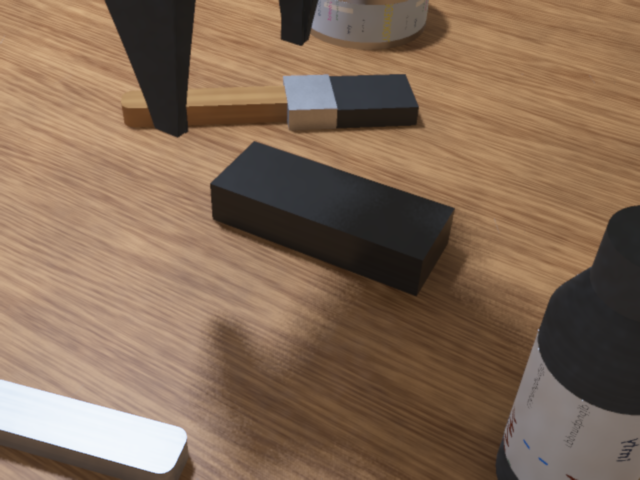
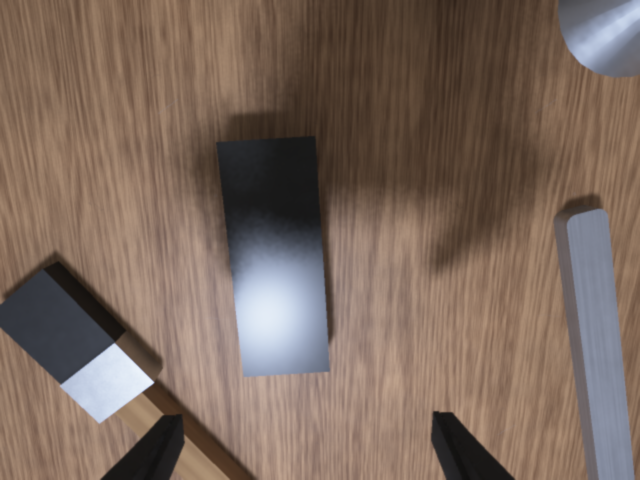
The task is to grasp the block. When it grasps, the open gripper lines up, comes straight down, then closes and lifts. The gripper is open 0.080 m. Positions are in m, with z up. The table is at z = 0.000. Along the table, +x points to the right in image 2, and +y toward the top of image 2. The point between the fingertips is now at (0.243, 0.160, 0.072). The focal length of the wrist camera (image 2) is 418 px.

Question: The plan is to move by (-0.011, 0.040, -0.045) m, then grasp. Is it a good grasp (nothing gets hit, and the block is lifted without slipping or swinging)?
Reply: No

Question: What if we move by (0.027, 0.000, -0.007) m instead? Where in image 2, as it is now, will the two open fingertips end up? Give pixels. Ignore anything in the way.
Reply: (270, 413) and (505, 411)
